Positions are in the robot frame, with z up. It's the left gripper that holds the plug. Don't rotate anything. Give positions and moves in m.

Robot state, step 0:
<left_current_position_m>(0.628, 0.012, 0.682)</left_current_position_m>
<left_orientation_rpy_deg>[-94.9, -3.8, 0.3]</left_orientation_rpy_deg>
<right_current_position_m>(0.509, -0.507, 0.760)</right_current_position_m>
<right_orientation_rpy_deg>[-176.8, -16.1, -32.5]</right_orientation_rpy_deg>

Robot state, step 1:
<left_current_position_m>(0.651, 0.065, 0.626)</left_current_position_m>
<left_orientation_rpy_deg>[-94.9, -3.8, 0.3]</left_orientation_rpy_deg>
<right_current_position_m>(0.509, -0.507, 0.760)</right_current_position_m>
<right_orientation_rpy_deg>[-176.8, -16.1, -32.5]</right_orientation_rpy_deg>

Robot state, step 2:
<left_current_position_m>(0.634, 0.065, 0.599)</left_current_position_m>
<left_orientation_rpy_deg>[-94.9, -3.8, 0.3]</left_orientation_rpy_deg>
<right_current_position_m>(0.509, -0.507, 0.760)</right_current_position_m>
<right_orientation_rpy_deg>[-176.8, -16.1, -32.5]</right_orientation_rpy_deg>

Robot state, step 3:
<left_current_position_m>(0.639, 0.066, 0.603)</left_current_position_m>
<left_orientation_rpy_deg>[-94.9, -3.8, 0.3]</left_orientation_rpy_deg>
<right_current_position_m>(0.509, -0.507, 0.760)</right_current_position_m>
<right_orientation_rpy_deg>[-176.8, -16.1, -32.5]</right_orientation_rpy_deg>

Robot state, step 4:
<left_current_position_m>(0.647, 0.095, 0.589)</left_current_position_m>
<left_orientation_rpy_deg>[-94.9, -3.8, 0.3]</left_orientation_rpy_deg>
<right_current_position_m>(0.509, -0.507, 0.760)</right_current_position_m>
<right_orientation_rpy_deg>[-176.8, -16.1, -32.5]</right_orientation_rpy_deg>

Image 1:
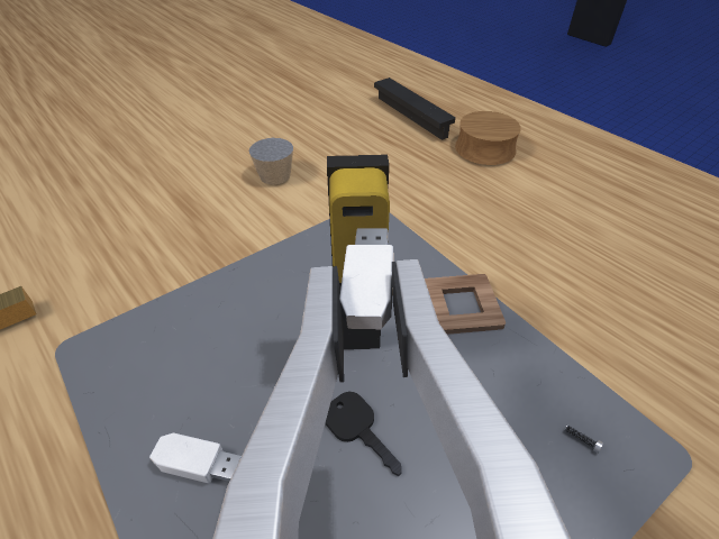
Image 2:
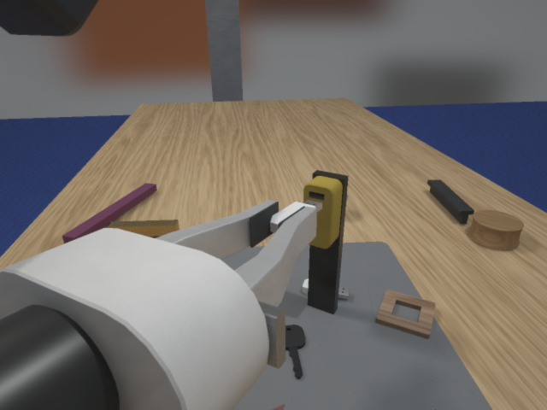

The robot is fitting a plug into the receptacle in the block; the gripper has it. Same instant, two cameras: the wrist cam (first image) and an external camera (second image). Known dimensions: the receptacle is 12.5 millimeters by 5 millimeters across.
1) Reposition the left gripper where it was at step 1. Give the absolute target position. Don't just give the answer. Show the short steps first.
Now at (0.647, 0.095, 0.589)
Move by (0.004, -0.030, 0.037)
x: 0.647 + 0.004 = 0.651
y: 0.095 - 0.030 = 0.065
z: 0.589 + 0.037 = 0.626
Final answer: (0.651, 0.065, 0.626)
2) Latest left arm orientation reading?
[-94.9, -3.8, 0.3]
